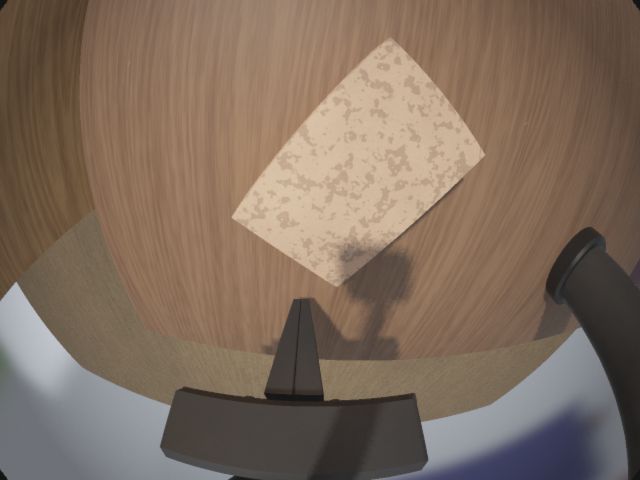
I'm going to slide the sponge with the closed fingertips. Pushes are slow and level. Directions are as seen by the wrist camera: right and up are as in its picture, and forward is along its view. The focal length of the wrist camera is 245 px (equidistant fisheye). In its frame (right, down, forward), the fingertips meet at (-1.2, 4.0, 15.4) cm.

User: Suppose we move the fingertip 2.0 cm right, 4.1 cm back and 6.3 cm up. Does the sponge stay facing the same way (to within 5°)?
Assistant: Yes.

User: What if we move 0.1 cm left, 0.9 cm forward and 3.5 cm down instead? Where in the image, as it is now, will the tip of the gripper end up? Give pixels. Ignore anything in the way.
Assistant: (301, 345)
